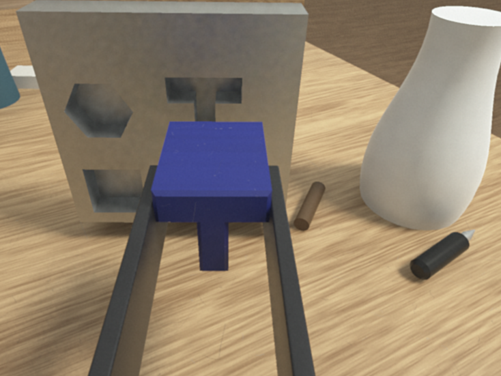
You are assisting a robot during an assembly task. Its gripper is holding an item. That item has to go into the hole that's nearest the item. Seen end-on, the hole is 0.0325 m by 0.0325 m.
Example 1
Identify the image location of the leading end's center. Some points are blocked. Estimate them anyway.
(216, 158)
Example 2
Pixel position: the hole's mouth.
(204, 112)
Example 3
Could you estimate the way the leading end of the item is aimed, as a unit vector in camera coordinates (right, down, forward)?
[-0.01, -0.59, 0.81]
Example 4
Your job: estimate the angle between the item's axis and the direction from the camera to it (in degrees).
33°
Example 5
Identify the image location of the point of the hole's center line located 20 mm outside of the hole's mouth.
(202, 135)
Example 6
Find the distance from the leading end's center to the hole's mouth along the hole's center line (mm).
34.0 mm
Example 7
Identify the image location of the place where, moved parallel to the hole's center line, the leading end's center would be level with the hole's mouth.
(219, 116)
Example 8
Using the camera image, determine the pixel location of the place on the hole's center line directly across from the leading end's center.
(199, 154)
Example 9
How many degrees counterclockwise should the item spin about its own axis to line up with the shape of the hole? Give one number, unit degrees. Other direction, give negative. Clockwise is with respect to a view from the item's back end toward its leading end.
0
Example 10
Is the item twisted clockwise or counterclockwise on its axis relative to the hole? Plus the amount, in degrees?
0°
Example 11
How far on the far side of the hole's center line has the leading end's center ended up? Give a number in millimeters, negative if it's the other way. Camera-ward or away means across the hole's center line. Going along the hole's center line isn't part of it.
1.1
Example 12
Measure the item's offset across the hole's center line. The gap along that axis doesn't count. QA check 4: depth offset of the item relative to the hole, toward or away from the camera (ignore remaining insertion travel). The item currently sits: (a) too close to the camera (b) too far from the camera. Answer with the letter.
b
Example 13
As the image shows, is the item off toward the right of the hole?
Yes
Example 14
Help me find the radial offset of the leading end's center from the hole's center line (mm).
6.5 mm
